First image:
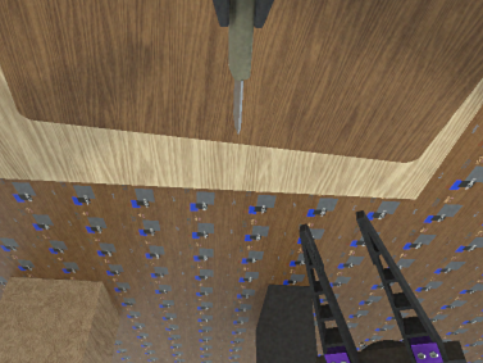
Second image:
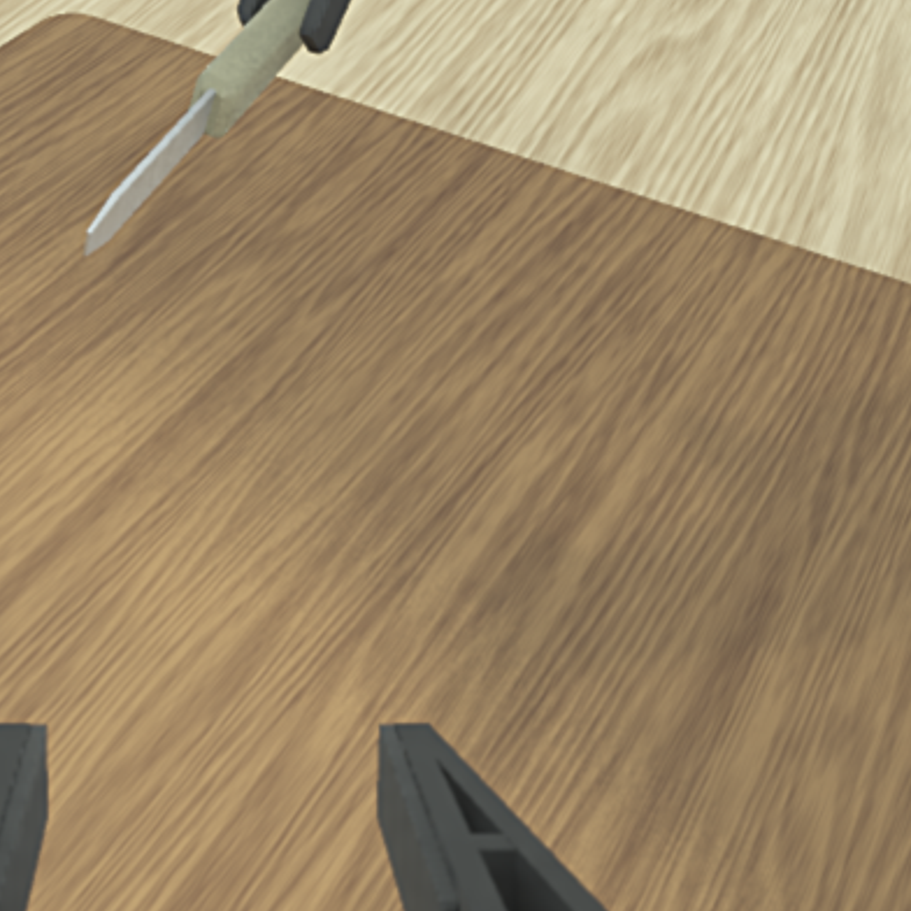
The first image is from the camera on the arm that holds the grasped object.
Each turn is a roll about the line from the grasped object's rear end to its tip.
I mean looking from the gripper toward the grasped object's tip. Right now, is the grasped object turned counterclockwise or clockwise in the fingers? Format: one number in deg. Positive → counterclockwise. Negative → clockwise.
17
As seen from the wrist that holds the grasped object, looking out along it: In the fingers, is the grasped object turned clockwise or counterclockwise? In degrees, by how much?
counterclockwise, 17°
